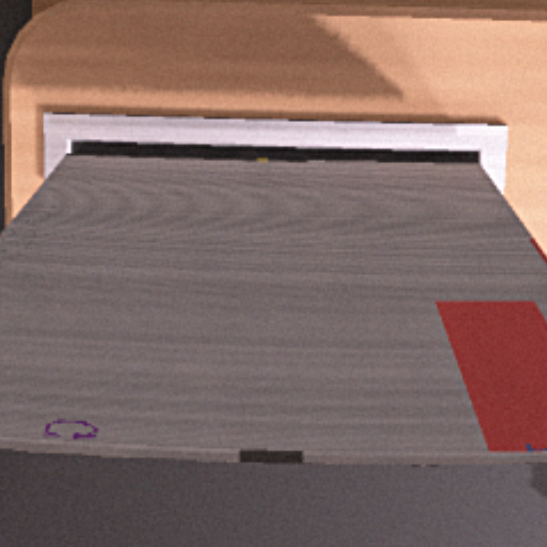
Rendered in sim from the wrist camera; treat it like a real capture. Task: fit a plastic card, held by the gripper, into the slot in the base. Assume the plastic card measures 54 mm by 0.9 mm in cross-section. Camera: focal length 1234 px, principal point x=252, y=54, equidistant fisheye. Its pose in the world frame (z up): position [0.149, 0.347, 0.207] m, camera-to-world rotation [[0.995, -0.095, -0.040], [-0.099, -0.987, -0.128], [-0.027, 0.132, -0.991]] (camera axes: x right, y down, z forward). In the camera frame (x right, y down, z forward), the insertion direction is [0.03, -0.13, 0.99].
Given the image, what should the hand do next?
It's lined up and straight, so slide it straight in.
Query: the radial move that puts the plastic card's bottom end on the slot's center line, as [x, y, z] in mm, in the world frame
[0.0, -0.5, 0.0]
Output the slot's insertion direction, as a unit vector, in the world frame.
[0.00, 0.00, -1.00]
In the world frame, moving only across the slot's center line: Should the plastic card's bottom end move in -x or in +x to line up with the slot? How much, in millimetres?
0 mm
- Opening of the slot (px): x=274, y=156
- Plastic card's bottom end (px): x=273, y=162
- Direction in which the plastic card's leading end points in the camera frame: [0.02, -0.13, 0.99]
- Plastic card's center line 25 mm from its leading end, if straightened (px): x=271, y=212
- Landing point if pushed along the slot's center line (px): x=274, y=152
